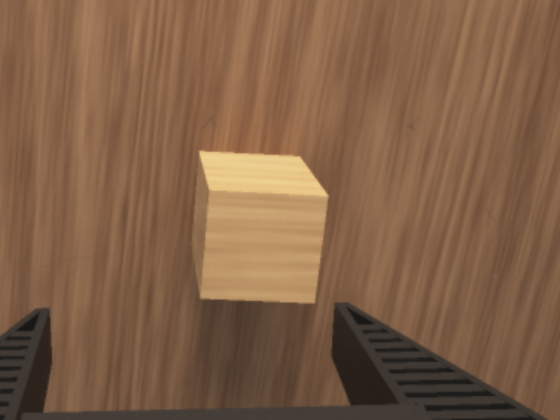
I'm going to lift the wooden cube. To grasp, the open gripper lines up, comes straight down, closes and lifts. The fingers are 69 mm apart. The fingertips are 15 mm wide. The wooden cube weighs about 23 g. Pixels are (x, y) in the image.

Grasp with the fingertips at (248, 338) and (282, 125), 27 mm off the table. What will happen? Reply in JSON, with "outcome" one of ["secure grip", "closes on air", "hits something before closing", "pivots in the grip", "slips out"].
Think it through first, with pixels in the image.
Way in: clear.
The fingers overlap it by 7 mm from their tips.
Width at the pads: 33 mm
Once gripped, the pads press on it head-on.
Weight: about 23 g
Center of mass: (253, 222), 2 mm horizontally from the middle of where it's gripped
The pads can hold that.
Answer: {"outcome": "secure grip"}
